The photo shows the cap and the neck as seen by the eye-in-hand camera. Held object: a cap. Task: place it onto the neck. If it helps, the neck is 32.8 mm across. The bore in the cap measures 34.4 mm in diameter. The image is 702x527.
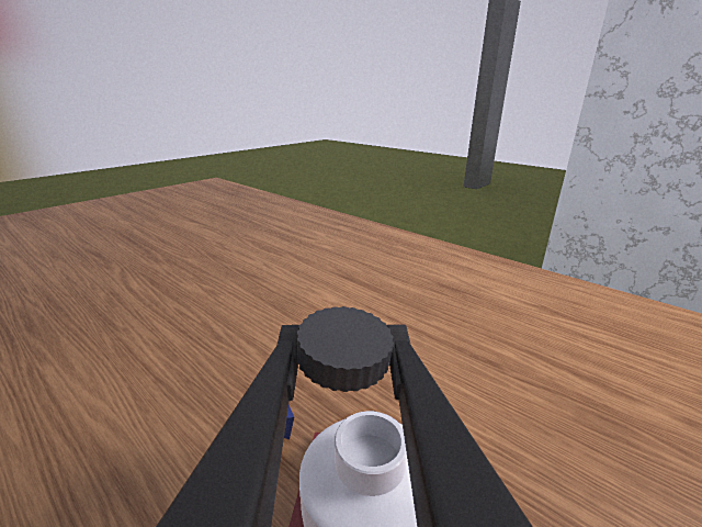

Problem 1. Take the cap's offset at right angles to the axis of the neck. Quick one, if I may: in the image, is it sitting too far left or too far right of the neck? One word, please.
left
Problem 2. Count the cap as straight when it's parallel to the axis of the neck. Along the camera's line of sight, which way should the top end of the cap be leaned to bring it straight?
Away from the camera
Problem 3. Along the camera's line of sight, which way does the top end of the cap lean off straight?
Toward the camera
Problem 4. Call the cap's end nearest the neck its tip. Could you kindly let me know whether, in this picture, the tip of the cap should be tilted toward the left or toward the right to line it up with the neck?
The tip should be tilted toward the right.
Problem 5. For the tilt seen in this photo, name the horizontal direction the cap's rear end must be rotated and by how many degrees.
Left, 5°
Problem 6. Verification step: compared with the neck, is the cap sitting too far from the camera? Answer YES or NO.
YES
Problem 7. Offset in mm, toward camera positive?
-4.5 mm
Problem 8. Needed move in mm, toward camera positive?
4.5 mm
